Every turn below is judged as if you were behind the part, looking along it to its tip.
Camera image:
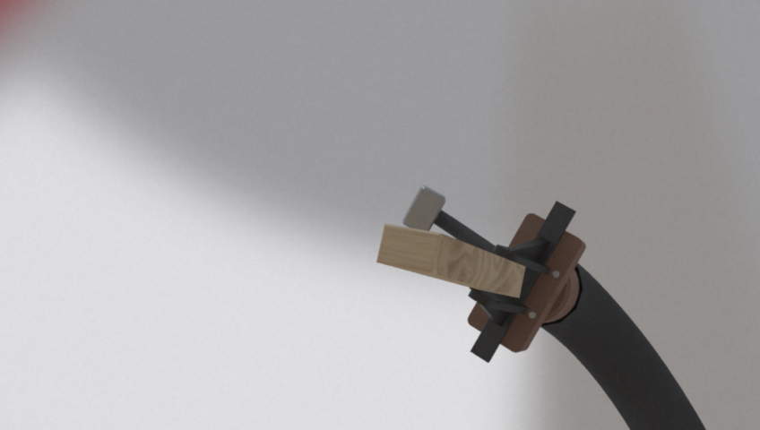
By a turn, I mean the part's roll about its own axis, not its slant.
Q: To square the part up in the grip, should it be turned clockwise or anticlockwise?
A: Anticlockwise
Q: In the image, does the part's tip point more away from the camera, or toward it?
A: Toward
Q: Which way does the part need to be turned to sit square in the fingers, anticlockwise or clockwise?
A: Anticlockwise
